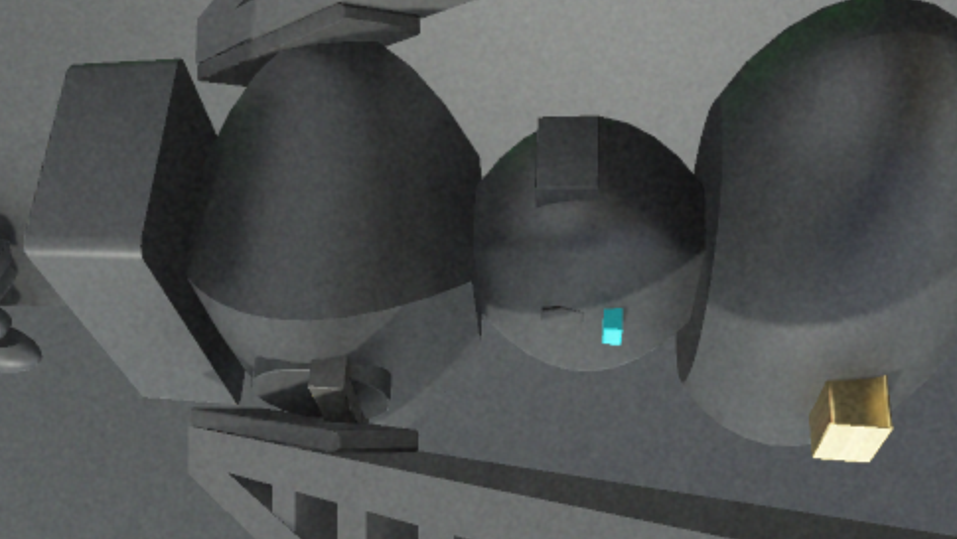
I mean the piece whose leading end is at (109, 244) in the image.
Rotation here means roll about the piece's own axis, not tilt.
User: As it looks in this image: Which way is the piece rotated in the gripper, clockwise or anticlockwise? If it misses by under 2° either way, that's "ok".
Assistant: Clockwise
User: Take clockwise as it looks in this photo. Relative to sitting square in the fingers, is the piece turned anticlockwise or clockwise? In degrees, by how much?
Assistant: 23.6° clockwise
